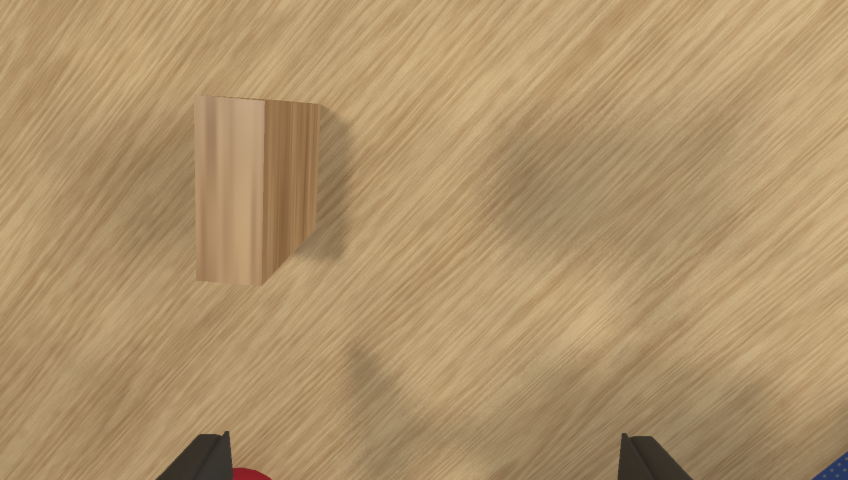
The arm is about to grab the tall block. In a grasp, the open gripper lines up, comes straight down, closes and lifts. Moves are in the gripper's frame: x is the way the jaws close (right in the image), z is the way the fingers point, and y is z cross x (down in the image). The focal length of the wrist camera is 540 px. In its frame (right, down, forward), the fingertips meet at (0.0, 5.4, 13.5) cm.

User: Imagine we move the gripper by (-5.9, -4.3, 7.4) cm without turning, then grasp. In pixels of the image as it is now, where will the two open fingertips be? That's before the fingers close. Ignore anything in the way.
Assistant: (131, 225) and (396, 226)

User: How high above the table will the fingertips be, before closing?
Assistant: 4.5 cm

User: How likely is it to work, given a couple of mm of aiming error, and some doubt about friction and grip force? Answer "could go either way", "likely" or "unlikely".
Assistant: likely

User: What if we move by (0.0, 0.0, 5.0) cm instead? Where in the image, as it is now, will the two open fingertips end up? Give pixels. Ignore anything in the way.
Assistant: (282, 363) and (568, 364)

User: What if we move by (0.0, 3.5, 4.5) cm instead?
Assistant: (285, 461) and (565, 462)
